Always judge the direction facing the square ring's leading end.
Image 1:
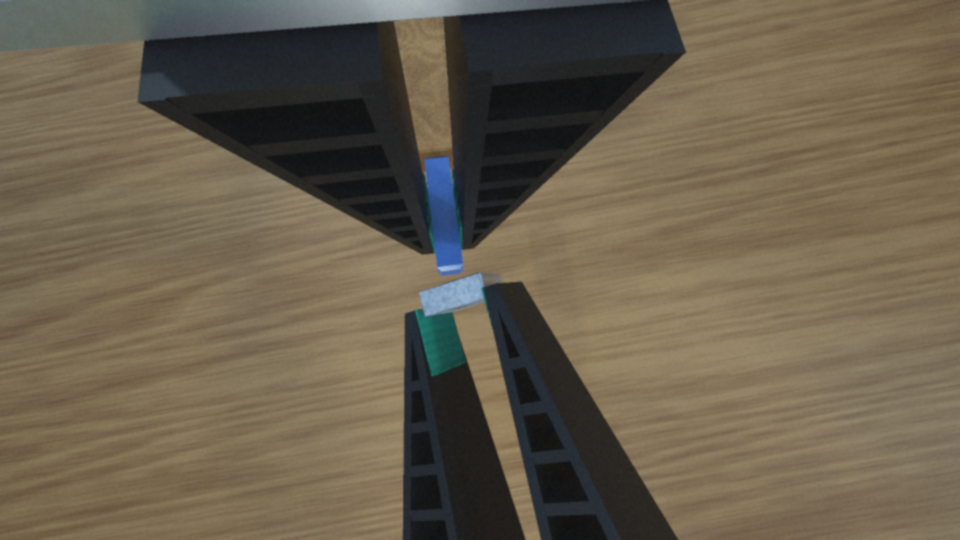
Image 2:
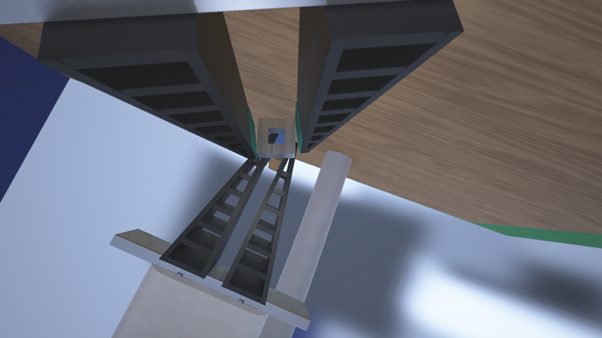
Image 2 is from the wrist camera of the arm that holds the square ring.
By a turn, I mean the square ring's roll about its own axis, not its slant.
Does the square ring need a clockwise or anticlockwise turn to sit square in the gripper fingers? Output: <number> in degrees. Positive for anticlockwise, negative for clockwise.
-8

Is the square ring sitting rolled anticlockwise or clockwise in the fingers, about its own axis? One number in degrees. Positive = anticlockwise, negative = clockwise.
8
